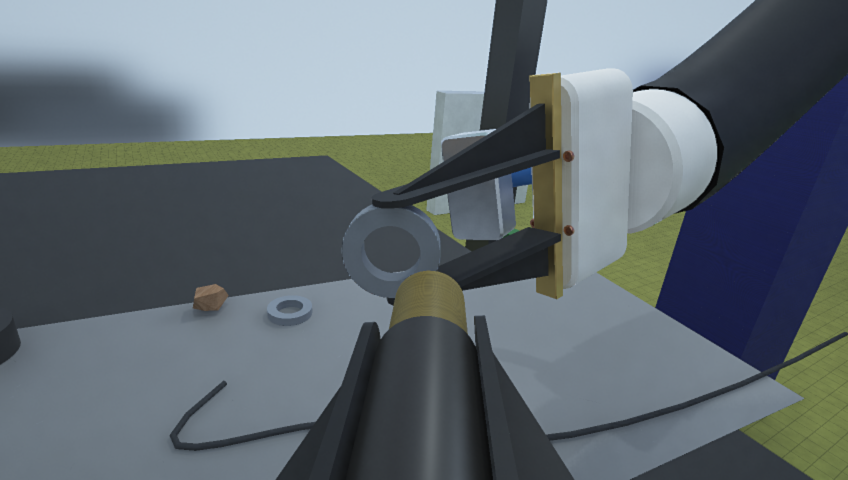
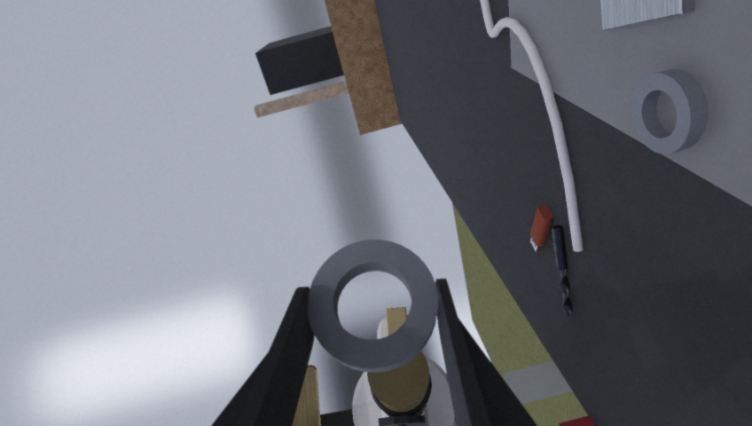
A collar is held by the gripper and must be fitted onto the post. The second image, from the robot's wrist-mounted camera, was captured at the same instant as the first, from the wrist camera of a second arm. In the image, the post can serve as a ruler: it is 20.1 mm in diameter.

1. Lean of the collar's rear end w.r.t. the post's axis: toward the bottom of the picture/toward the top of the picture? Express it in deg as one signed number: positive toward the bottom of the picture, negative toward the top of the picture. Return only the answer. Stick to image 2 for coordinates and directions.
0
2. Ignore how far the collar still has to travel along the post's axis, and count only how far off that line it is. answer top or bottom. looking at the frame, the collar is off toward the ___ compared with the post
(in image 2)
top
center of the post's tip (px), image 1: (429, 302)
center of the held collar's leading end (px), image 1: (390, 254)
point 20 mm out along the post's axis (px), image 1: (431, 274)
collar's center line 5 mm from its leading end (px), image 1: (392, 248)
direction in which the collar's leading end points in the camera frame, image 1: [-0.04, 0.35, -0.93]
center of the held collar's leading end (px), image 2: (374, 306)
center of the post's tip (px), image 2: (398, 372)
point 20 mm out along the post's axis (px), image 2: (395, 362)
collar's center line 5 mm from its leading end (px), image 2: (372, 301)
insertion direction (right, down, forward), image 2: [0.08, 0.48, 0.88]
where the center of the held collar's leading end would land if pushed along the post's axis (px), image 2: (381, 330)
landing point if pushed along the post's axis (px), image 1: (380, 291)
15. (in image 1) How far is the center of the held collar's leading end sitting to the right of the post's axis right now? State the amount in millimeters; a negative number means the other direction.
-14.5
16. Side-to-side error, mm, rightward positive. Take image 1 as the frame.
-14.5 mm
